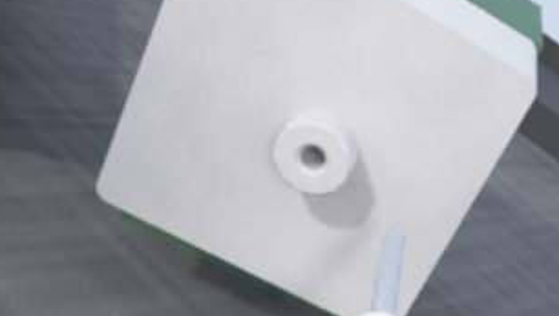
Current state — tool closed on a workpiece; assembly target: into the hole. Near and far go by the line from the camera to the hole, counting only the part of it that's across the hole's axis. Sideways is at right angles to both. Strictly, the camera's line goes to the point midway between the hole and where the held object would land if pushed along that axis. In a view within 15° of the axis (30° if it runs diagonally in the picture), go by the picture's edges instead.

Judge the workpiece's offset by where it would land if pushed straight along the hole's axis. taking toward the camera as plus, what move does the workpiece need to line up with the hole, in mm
+1.8 mm
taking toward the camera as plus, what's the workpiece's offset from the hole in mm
-1.8 mm
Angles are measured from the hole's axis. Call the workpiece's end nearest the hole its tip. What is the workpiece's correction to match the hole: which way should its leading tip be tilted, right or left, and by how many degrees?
Right, 4.0 degrees
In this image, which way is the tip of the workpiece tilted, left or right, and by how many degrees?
Left, 4.0 degrees
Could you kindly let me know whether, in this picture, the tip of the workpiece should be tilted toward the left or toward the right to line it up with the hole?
The tip should be tilted toward the right.
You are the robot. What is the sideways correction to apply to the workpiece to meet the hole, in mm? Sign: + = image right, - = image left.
-17.2 mm
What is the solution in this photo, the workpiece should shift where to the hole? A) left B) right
A
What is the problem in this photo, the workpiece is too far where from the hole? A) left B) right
B
